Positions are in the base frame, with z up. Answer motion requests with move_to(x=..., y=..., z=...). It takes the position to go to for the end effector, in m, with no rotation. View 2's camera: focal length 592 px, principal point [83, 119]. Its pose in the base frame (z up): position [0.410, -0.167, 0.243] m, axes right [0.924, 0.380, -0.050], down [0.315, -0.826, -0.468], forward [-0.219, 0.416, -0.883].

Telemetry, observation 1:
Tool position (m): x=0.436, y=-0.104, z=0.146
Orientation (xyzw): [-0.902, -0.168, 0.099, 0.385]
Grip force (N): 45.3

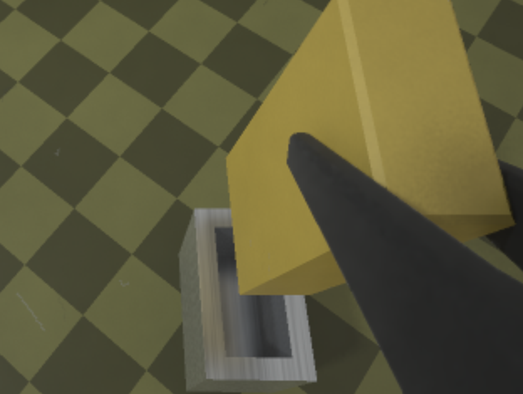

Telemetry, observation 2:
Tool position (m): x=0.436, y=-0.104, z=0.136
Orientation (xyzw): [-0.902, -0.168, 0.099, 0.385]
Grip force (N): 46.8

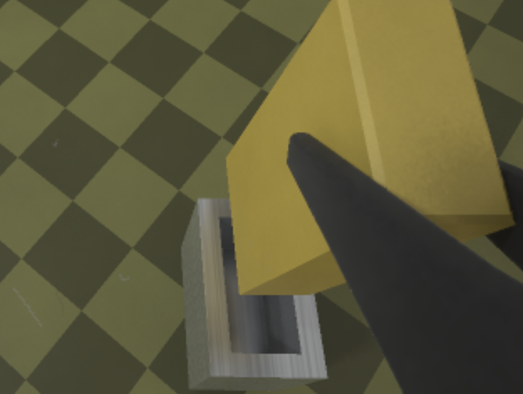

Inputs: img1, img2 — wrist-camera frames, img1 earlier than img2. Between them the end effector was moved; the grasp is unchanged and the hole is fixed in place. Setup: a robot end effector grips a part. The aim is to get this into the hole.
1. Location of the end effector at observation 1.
x=0.436, y=-0.104, z=0.146
